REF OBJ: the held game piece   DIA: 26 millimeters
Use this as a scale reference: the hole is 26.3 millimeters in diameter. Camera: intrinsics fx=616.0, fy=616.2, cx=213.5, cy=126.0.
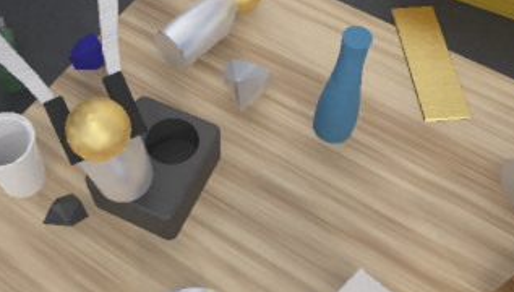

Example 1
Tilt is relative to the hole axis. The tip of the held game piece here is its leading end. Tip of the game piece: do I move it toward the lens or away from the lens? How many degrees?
Toward the lens, 12°
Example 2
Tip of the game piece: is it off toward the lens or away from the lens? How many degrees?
Away from the lens, 12°
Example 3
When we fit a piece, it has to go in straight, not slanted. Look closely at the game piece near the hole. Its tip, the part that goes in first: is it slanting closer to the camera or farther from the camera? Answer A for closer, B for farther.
B
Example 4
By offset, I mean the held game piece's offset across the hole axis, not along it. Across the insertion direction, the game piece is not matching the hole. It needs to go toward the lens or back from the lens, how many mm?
Back from the lens, 17.1 mm.
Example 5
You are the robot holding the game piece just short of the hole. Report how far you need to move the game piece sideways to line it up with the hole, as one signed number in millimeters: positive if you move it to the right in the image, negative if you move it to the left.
+25.0 mm
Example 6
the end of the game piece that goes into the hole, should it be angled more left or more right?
left
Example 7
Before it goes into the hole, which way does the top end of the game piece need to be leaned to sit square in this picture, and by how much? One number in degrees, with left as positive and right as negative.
-3°
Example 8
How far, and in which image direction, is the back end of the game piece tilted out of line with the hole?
3° to the left
